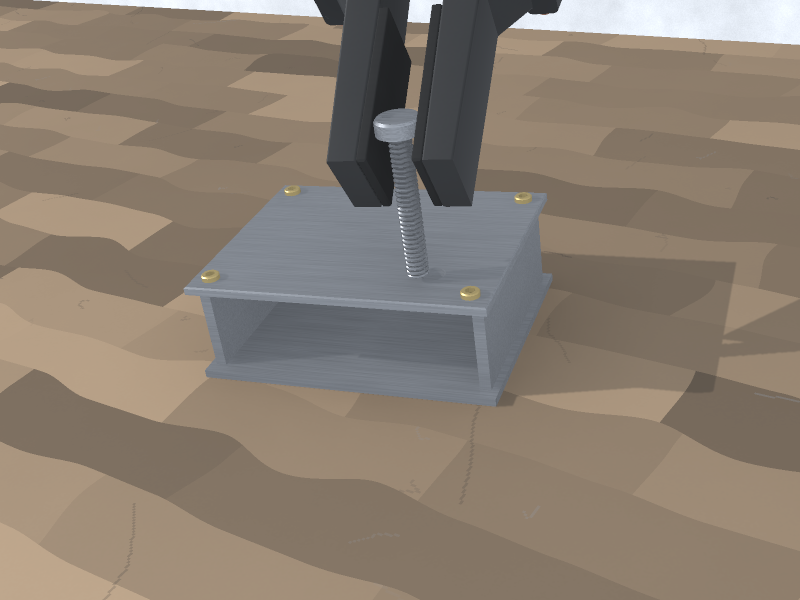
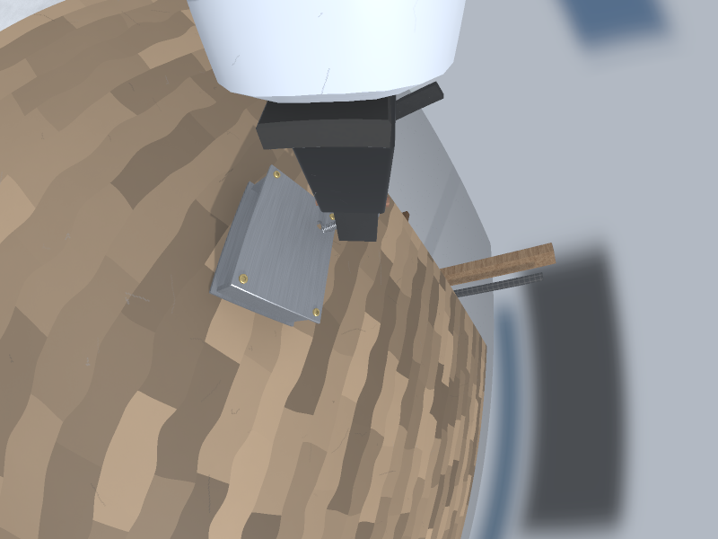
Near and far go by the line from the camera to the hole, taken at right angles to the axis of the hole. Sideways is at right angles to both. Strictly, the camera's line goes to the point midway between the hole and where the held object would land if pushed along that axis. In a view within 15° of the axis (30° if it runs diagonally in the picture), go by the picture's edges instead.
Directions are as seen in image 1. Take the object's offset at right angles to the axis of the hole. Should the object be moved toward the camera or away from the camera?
away from the camera
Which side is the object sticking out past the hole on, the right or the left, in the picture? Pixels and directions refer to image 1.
left
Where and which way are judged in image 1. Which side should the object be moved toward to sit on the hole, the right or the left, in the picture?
right
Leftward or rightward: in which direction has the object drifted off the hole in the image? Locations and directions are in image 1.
Leftward
